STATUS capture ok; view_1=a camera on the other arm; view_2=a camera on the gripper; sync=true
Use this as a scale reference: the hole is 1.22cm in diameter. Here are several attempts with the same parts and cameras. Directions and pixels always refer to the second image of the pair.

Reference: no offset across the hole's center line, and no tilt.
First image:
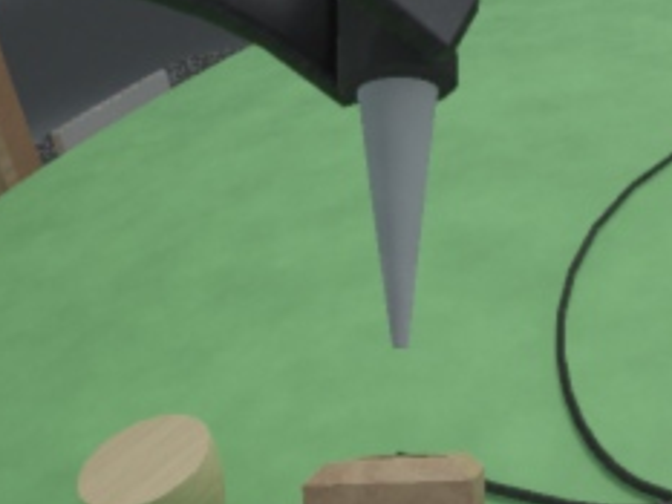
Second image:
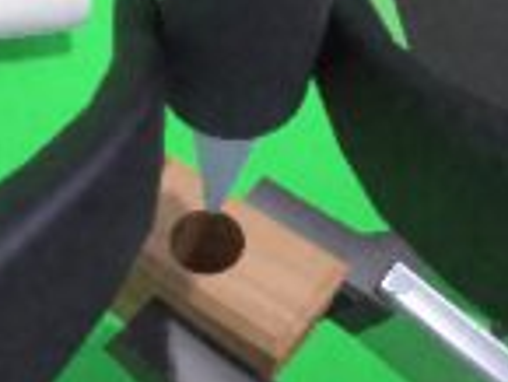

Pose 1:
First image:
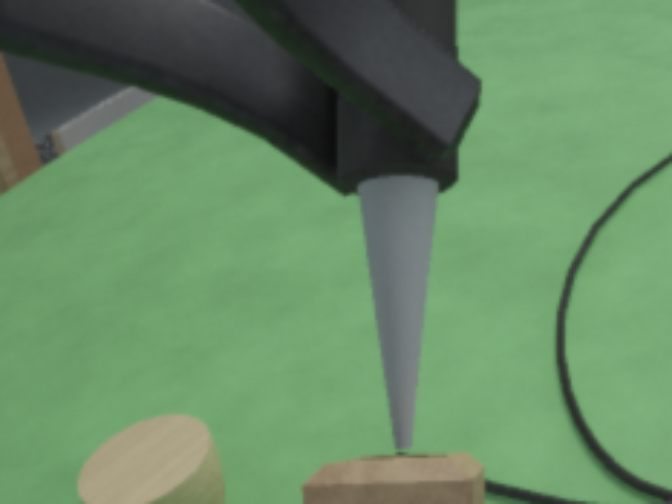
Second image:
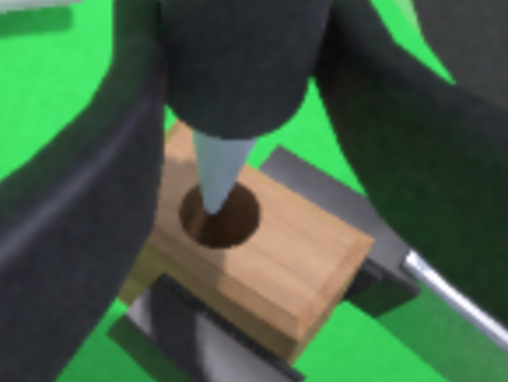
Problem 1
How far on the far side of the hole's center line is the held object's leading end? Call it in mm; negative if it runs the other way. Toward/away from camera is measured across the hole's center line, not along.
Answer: 1
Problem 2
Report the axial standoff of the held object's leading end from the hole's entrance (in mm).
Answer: 1 mm
